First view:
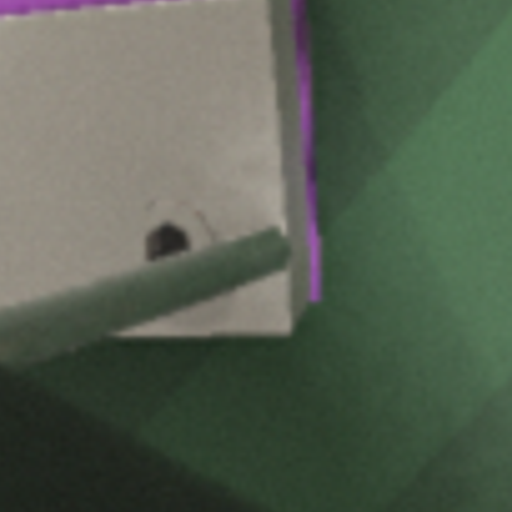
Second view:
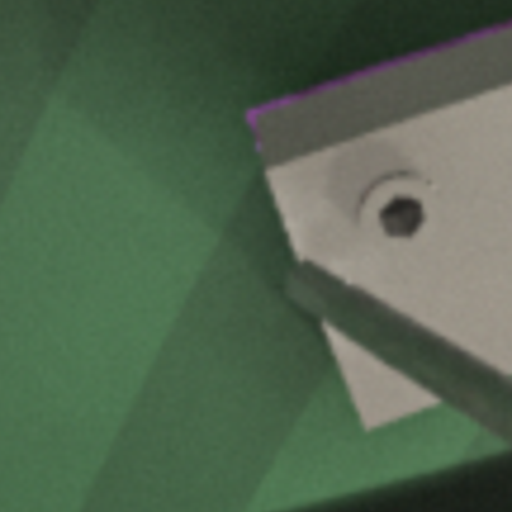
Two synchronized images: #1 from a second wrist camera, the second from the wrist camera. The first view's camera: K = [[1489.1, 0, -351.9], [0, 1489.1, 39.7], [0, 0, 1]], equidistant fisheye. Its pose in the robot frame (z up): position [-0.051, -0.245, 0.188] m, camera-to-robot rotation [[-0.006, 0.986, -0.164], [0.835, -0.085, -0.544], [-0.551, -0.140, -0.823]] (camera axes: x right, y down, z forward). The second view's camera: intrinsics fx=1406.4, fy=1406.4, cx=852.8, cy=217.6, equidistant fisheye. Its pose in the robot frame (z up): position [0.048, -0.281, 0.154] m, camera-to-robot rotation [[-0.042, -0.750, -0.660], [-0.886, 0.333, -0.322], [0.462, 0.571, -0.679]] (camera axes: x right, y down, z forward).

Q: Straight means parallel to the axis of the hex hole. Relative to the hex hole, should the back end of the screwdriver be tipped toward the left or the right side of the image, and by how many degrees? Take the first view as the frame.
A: Toward the right side, 22 degrees
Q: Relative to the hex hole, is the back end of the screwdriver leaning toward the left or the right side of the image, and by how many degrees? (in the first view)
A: Toward the left side, 22 degrees
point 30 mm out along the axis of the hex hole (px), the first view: (96, 309)
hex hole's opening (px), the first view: (167, 247)
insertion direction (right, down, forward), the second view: [-0.44, -0.40, 0.80]
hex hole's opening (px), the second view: (402, 217)
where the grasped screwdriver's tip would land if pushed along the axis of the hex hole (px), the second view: (299, 258)
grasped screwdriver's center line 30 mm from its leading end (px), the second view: (447, 371)
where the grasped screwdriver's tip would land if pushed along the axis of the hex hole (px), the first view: (281, 238)
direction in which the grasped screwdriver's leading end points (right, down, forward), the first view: [0.82, -0.08, 0.57]
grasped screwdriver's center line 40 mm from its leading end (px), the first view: (32, 330)
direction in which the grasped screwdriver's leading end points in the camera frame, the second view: [-0.75, -0.26, 0.61]
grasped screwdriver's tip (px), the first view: (272, 248)
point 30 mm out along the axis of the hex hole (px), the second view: (453, 339)
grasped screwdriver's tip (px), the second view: (304, 280)
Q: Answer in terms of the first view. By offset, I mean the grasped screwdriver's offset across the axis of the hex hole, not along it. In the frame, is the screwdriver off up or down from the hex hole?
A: up
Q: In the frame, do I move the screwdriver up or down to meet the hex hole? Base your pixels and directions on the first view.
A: down
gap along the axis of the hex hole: 5.9 mm
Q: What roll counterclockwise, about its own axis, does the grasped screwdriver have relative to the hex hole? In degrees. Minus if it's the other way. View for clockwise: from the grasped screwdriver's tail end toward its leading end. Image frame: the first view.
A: -20
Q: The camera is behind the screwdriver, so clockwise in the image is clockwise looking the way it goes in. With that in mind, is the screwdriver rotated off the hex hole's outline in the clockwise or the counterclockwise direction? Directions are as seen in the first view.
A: It's rotated off in the clockwise direction.
